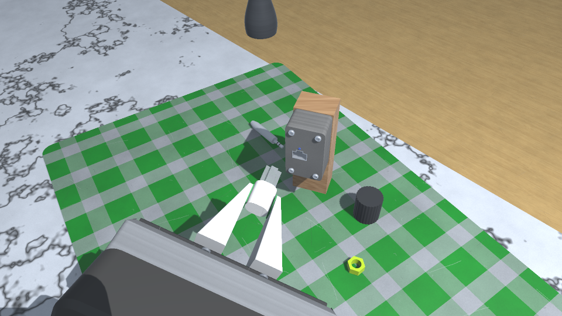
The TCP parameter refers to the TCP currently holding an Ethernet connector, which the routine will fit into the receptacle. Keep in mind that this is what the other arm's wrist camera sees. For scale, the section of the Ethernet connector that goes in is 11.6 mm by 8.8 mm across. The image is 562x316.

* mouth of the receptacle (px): (299,155)
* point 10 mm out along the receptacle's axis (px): (295,164)
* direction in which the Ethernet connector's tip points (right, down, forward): [0.29, -0.69, 0.66]
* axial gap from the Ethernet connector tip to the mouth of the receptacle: 48.5 mm
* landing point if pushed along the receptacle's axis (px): (294,127)
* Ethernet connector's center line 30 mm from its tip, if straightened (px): (257,203)
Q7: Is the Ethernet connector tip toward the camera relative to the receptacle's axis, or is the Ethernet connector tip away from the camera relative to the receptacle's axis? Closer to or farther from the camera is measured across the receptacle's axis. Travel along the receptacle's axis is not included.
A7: toward
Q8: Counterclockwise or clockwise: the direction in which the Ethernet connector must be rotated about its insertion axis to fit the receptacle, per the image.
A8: counterclockwise
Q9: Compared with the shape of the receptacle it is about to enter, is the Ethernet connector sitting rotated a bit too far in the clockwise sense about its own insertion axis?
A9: Yes
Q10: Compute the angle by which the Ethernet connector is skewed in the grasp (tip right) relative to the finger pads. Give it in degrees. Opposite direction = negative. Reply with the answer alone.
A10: 0.0
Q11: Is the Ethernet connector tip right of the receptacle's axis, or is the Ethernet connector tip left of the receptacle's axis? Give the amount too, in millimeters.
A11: left, 13.5 mm
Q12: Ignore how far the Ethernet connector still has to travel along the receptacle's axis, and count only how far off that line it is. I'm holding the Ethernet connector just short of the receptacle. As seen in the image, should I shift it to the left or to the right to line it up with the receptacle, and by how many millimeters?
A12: To the right, 13.5 mm
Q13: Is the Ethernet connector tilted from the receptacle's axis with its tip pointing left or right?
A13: left
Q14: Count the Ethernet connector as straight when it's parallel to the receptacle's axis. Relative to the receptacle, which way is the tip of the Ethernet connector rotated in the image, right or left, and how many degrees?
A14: Left, 2.2 degrees
